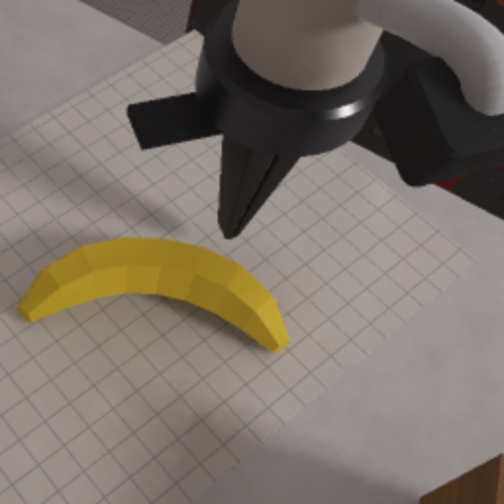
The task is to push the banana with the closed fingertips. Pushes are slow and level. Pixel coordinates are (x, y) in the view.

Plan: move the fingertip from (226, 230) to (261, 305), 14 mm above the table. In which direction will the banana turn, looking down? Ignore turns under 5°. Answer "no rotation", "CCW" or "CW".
CW

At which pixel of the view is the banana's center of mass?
(156, 280)

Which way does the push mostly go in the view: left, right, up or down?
down
